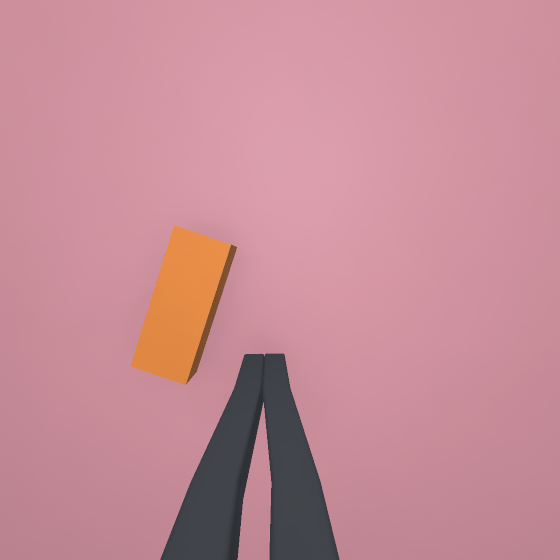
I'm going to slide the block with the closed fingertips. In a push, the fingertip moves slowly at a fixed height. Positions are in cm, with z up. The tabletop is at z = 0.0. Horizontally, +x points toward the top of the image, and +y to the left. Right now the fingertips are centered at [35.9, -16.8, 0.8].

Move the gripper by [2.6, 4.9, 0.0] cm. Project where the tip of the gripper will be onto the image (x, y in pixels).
[156, 306]

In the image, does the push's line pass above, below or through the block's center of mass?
Below it

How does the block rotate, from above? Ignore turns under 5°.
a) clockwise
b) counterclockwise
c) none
a

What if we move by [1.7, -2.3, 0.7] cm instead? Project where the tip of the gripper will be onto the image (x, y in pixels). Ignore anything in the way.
[317, 330]

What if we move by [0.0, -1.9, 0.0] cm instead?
[306, 362]

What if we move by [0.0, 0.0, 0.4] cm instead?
[264, 366]

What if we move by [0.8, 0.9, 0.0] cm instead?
[244, 345]
